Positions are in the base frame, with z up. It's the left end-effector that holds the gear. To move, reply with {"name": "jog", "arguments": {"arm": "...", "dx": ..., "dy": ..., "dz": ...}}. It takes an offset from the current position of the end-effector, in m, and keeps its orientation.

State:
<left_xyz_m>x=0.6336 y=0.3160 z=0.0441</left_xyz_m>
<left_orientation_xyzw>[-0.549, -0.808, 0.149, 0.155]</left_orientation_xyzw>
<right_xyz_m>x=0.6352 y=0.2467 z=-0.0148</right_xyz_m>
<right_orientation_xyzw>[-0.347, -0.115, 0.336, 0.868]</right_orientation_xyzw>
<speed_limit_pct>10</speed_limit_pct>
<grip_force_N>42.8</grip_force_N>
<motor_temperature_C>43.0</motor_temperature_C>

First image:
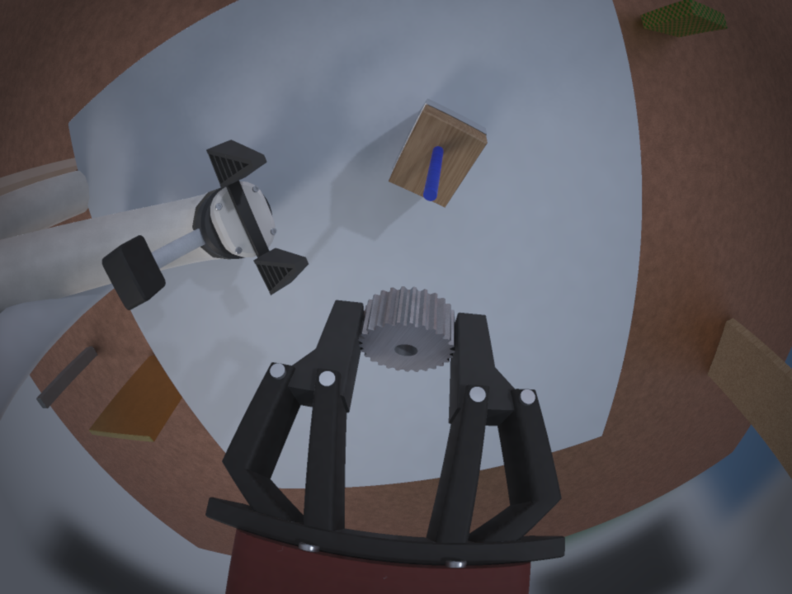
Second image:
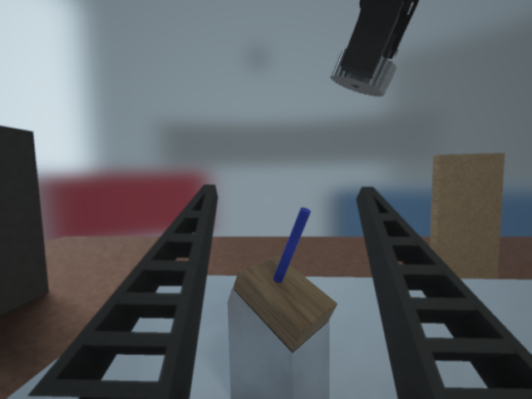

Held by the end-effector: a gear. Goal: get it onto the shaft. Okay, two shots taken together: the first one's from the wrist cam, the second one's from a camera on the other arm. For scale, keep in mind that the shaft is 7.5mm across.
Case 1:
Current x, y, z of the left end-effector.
x=0.6336 y=0.3160 z=0.0441
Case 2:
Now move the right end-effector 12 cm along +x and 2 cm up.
{"name": "jog", "arguments": {"arm": "right", "dx": 0.1200, "dy": 0.0000, "dz": 0.0200}}
